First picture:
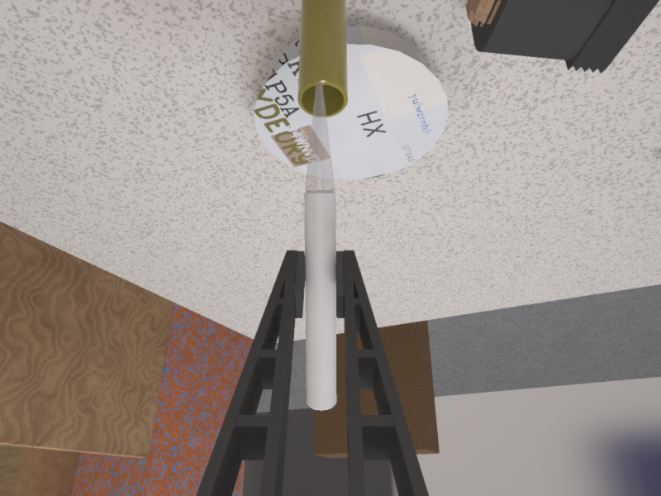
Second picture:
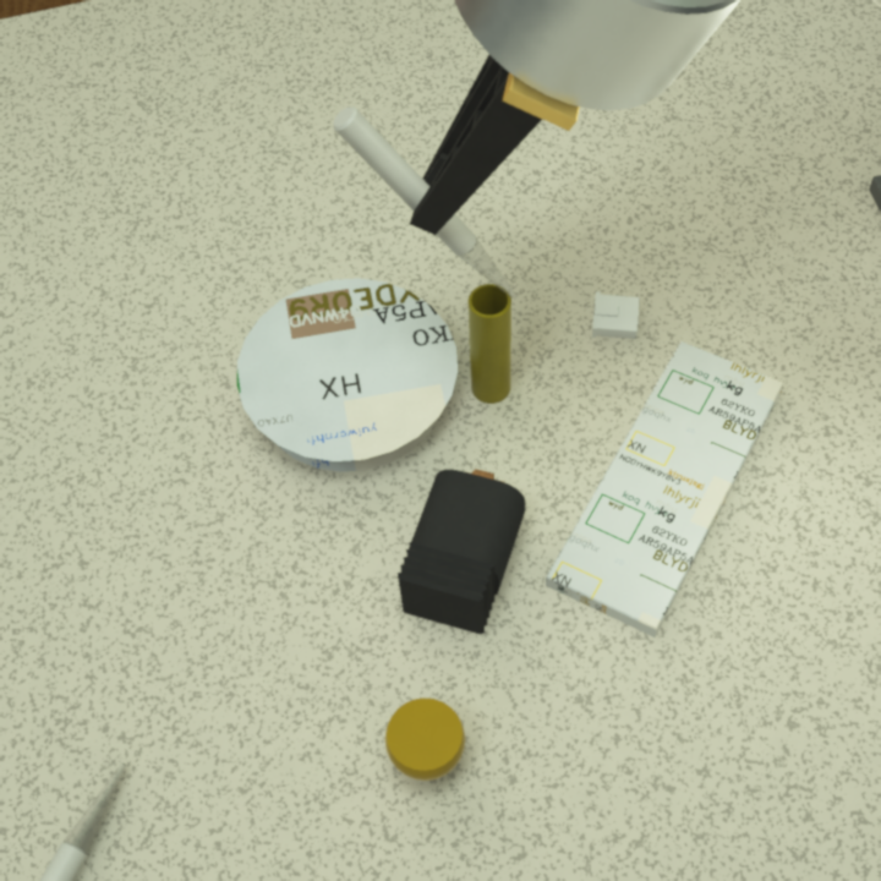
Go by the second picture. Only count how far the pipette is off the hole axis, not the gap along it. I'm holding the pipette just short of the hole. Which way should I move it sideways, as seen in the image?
Left.

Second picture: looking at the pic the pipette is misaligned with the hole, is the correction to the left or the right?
to the left

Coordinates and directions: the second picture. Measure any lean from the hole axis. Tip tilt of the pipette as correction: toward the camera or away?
As correction, the tip should be tilted 7° away from the camera.

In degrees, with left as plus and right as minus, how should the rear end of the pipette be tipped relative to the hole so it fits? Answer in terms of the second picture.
-34°

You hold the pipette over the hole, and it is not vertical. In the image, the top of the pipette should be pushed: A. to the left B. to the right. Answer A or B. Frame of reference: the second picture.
B

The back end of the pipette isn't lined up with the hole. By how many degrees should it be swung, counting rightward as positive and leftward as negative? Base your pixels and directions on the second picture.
+34°

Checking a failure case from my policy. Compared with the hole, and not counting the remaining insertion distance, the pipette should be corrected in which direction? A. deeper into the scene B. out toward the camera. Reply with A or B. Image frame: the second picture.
A
